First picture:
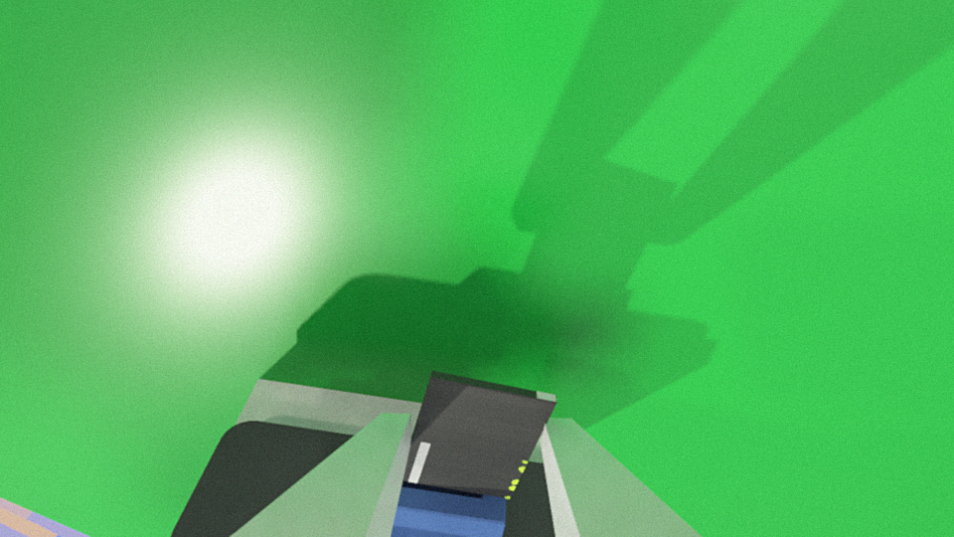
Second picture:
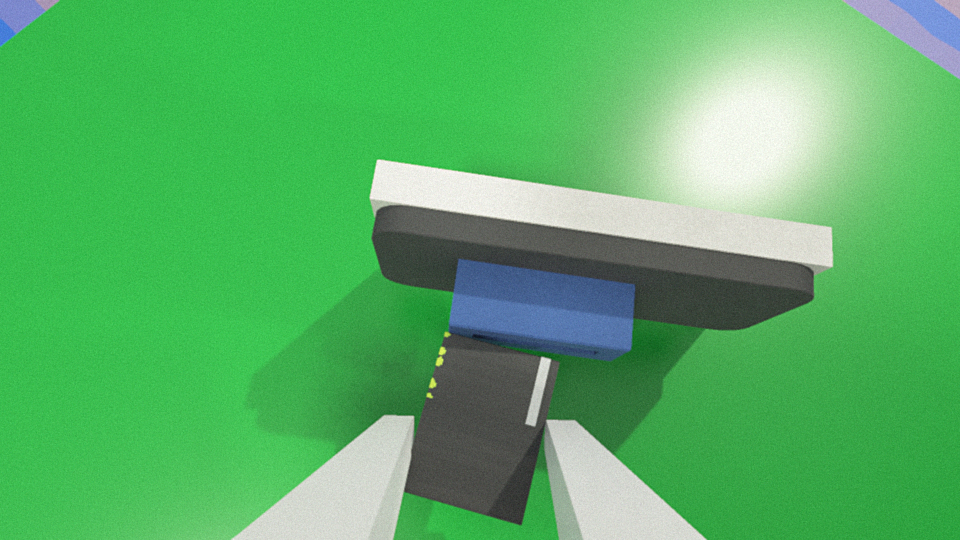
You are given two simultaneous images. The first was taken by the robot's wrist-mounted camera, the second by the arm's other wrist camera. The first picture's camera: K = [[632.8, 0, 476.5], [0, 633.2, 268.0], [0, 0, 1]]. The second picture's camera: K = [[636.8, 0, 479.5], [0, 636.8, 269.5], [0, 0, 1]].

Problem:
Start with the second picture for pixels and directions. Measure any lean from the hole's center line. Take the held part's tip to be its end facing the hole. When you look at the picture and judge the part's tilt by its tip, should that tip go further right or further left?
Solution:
The tip should go further left.
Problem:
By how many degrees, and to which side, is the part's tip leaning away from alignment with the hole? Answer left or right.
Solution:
8 degrees, right
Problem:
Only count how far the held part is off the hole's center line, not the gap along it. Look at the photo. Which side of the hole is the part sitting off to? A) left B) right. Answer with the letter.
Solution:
A
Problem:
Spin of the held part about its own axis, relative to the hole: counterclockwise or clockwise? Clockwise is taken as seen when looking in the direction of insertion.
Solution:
Counterclockwise
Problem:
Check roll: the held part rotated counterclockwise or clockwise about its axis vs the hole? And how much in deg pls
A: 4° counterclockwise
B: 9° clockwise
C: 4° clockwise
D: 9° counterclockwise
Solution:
A
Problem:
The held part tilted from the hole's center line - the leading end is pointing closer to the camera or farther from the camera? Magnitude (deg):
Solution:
1° farther
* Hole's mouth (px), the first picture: (424, 481)
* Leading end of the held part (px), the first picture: (455, 485)
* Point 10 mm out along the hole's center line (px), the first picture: (427, 452)
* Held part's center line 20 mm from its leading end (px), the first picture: (478, 427)
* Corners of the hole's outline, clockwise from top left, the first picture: (366, 464), (484, 482), (482, 499), (362, 481)
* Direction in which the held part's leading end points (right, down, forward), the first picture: [-0.25, 0.77, 0.58]
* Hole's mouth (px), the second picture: (534, 344)
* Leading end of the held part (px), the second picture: (502, 347)
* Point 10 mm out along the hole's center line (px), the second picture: (529, 392)
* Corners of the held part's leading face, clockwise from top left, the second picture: (445, 331), (559, 361), (558, 363), (446, 333)
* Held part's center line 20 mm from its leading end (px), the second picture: (476, 444)
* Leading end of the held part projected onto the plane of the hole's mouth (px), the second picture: (503, 339)
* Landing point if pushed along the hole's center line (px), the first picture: (454, 490)
